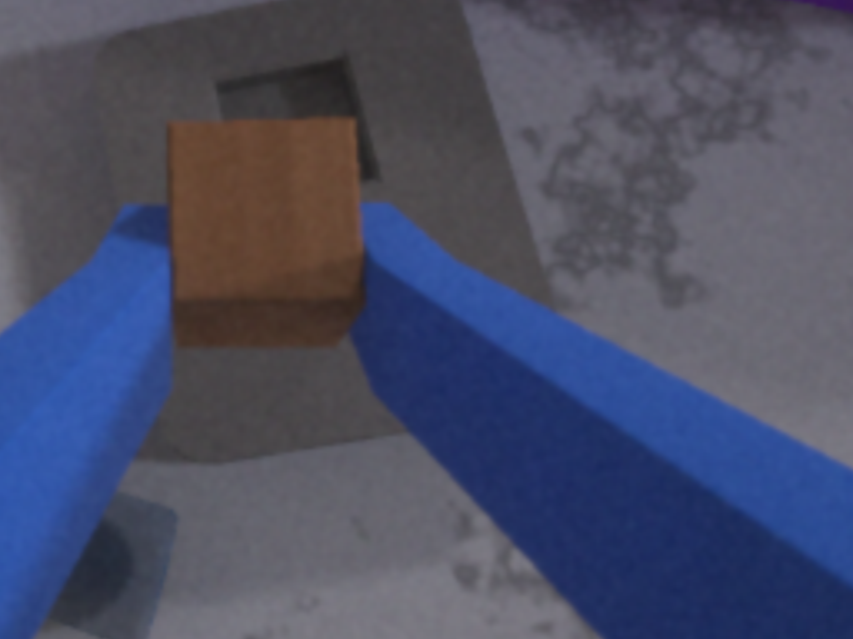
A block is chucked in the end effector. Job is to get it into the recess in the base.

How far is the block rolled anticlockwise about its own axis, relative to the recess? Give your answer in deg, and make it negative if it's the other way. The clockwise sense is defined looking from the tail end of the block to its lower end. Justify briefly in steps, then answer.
Across its lower end, its midline runs from (180, 271) to (325, 271)
Matched to the recess, that would run from (181, 284) to (324, 258)
So it's rolled about 10° clockwise
Answer: -10
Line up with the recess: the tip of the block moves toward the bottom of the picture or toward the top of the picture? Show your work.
Lower end at (252, 271), recess at (292, 128)
Gap along the axis ≈ 22.6 mm
Pushed straight in, it lands at (247, 306)
Its miss has a component of 176.0 px toward the bottom of the picture
Scale that way ≈ 8.01 px/mm
Offset = 176.0 / 8.01 = 22.0 mm
Answer: Up
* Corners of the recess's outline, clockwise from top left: (213, 80), (342, 55), (375, 177), (241, 203)
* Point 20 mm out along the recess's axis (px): (302, 75)
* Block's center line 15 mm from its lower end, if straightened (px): (256, 241)
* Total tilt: 0°
